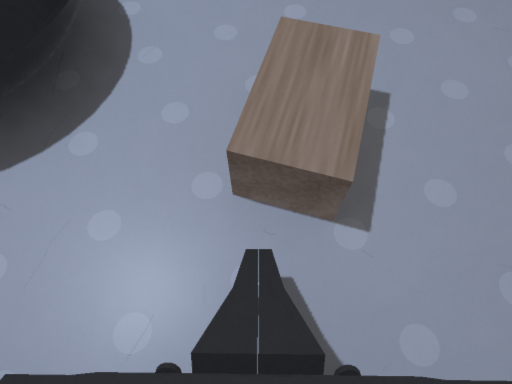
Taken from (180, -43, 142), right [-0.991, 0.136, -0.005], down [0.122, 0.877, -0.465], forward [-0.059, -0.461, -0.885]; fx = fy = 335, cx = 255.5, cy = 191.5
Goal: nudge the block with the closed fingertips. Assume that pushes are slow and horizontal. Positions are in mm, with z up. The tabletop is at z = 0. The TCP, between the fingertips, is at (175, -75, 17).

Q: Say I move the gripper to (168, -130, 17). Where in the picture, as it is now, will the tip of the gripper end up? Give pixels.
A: (257, 147)

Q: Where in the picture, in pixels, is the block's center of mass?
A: (306, 115)

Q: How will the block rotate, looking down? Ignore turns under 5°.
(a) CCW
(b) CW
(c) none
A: b

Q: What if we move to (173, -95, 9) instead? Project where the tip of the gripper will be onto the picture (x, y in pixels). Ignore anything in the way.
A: (256, 228)

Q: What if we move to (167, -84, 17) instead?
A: (274, 245)

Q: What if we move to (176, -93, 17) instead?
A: (248, 225)

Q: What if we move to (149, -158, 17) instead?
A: (287, 98)

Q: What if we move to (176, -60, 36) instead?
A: (263, 301)

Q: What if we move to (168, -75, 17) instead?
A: (276, 266)
